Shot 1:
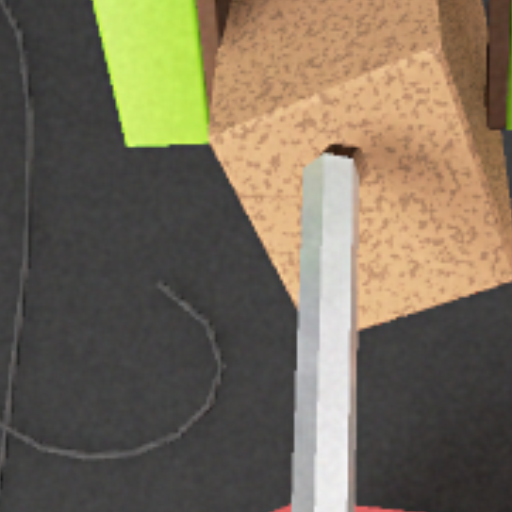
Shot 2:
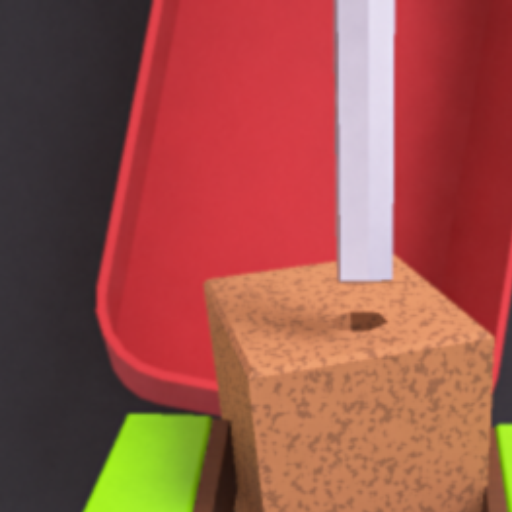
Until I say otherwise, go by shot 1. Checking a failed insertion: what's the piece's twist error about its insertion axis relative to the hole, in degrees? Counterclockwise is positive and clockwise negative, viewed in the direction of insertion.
-8°
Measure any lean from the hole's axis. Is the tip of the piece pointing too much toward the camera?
Yes
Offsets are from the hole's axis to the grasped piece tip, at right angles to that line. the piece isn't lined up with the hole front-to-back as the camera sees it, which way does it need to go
back, away from the camera
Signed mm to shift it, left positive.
-0.9 mm
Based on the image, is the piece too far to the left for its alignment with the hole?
Yes
